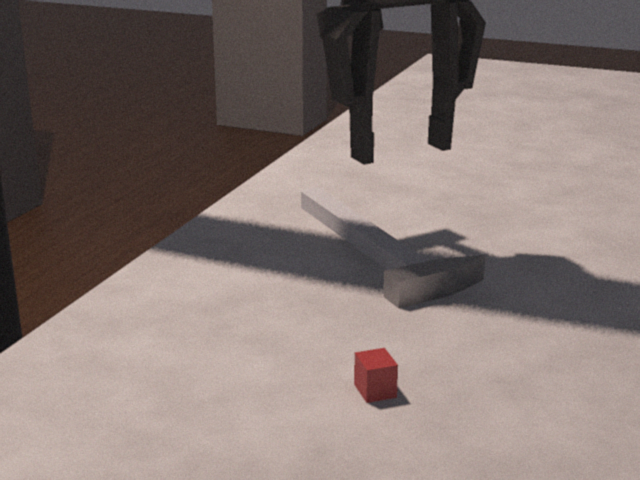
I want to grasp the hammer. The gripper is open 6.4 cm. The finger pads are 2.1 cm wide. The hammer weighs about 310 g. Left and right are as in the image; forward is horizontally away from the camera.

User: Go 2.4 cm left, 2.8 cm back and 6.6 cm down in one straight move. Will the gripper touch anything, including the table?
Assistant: No
